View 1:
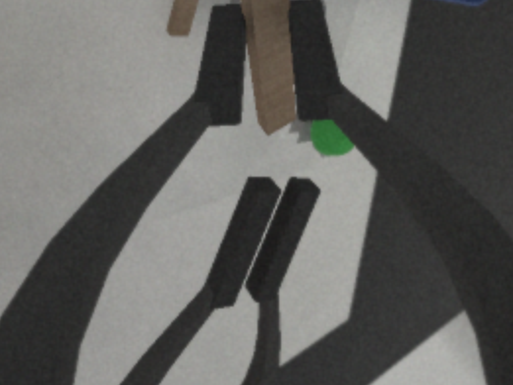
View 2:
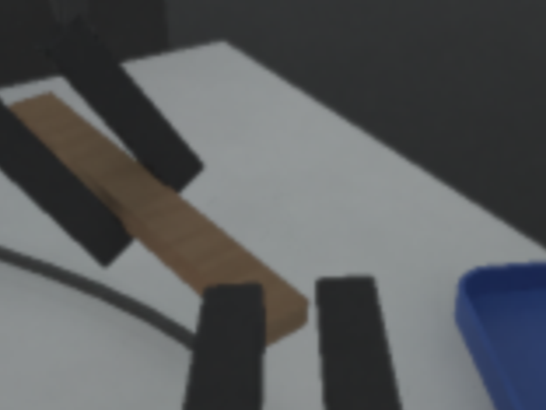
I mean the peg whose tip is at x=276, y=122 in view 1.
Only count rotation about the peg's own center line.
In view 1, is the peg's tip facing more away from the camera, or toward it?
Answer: away
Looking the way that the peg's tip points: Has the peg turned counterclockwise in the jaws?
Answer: yes
